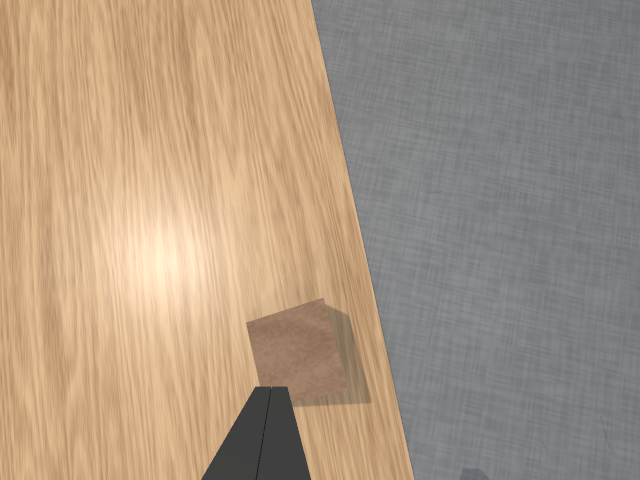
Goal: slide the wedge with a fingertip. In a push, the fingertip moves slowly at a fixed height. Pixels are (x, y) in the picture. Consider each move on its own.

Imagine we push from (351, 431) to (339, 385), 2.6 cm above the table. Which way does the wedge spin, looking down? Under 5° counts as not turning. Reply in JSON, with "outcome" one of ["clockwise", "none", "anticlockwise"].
{"outcome": "anticlockwise"}

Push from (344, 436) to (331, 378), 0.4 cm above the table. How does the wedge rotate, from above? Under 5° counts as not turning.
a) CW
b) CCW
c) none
b

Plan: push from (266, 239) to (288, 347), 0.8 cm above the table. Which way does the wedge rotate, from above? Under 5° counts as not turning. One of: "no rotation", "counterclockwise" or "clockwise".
counterclockwise
